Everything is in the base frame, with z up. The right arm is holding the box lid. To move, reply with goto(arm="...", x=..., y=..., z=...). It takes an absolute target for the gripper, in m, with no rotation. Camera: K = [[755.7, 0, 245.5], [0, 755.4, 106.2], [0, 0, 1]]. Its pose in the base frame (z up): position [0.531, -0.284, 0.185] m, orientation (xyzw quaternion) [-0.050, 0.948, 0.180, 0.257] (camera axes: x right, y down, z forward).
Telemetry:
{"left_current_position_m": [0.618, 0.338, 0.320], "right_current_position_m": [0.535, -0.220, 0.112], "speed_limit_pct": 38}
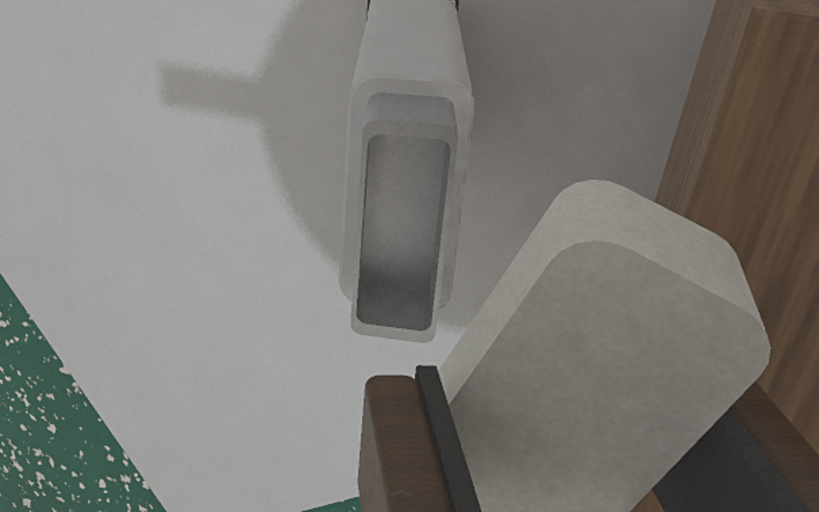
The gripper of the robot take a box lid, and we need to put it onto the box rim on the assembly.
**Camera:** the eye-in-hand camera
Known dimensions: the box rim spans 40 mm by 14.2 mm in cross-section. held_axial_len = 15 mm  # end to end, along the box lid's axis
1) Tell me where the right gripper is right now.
[0.535, -0.220, 0.112]
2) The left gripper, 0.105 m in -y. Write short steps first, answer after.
Now at [0.618, 0.338, 0.320]
Move by [0.000, -0.105, 0.000]
x: 0.618 + 0.000 = 0.618
y: 0.338 - 0.105 = 0.233
z: 0.320 + 0.000 = 0.320
Final answer: goto(arm="left", x=0.618, y=0.233, z=0.320)
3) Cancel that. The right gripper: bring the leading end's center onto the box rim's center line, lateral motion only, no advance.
goto(arm="right", x=0.553, y=-0.217, z=0.118)
